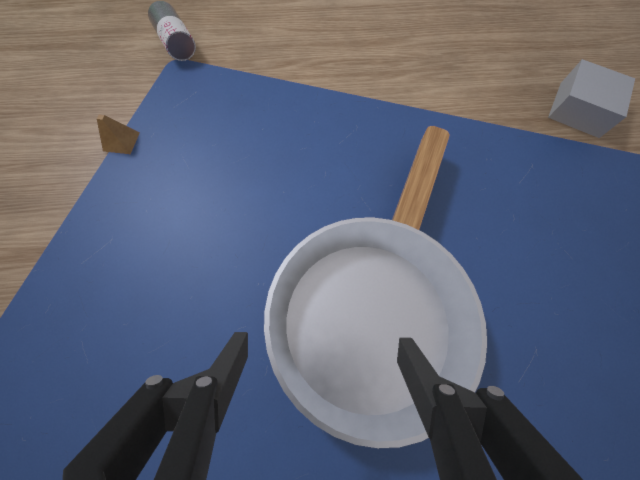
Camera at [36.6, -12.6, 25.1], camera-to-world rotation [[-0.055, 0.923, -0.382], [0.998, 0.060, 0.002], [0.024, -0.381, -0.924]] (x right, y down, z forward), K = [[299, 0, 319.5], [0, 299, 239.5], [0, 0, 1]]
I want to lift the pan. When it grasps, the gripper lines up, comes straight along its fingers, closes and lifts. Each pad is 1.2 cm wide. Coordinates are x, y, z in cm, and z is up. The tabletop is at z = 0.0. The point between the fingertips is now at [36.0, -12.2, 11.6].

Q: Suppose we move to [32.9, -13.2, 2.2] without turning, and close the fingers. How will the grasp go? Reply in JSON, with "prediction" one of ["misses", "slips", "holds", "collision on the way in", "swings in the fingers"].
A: {"prediction": "swings in the fingers"}

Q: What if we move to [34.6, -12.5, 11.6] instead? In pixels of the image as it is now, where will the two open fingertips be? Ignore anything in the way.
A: [246, 311] and [390, 316]

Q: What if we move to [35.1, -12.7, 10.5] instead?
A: [245, 326] and [380, 331]

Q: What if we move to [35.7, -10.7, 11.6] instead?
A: [283, 340] and [432, 345]

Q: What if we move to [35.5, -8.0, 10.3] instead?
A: [343, 340] and [477, 344]

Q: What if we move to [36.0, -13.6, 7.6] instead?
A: [237, 347] and [353, 351]

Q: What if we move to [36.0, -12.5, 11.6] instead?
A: [240, 344] and [390, 349]

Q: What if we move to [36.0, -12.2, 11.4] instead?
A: [248, 345] and [396, 350]

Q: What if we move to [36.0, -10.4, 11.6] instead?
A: [290, 347] and [440, 352]
